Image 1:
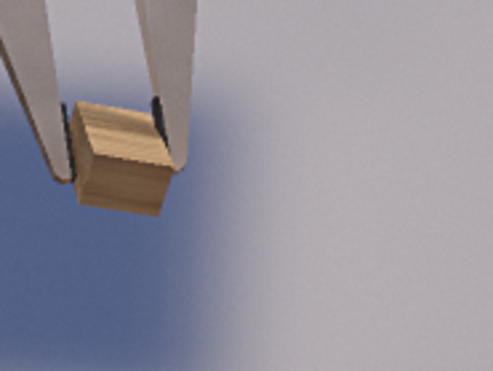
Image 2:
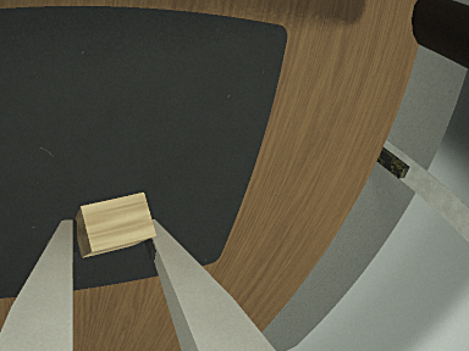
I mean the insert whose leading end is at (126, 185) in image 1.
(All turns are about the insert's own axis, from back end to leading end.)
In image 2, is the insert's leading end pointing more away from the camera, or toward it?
away
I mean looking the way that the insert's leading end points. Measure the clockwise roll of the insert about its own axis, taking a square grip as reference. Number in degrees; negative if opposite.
-13
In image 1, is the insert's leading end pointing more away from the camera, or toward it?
toward
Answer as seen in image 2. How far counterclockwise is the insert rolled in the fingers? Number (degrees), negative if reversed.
13
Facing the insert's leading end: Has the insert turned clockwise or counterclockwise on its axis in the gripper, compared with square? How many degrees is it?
13° clockwise
